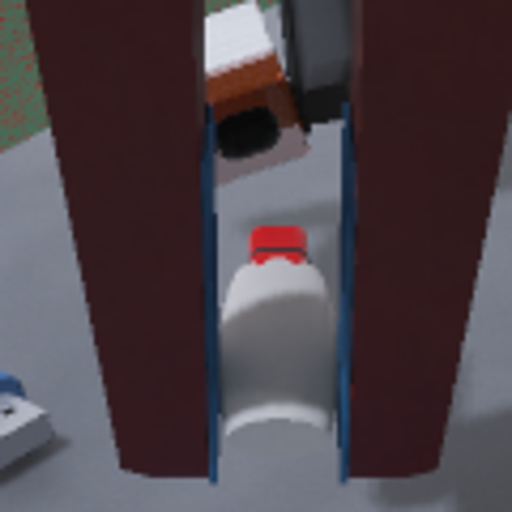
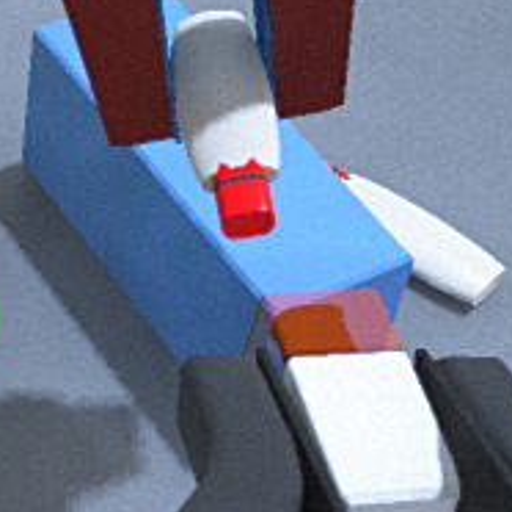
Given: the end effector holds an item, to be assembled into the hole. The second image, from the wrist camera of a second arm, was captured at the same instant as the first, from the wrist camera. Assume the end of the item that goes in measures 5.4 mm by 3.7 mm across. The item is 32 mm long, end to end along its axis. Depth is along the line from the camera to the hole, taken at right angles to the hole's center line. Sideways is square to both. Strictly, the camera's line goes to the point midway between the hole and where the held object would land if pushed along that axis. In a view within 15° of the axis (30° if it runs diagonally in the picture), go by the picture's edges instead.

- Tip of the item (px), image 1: (278, 242)
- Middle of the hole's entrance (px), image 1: (246, 133)
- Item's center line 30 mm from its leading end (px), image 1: (278, 424)
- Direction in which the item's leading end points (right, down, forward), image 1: [0.03, -0.54, 0.84]
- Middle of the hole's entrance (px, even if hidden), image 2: (307, 324)
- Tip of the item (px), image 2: (248, 225)
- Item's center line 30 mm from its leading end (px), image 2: (210, 36)
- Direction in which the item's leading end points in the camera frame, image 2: [0.01, 0.75, -0.66]
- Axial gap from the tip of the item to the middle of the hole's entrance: 17.4 mm
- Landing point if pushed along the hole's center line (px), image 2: (299, 352)
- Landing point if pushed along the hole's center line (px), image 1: (255, 166)
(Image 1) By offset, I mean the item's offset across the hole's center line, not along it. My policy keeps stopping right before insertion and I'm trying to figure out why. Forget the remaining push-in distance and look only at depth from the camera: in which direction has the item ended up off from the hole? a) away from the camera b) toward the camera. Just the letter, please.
a
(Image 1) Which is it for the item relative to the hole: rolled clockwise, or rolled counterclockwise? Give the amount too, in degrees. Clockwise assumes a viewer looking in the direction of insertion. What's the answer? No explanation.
Clockwise, 17°
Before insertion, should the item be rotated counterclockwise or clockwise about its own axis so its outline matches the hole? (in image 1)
Counterclockwise
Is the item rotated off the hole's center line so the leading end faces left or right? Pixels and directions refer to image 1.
Right
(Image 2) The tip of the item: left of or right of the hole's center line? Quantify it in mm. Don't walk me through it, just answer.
Left, 1.6 mm
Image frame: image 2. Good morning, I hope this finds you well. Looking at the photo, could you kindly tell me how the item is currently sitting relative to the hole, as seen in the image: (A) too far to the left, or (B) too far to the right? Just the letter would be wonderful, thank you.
A
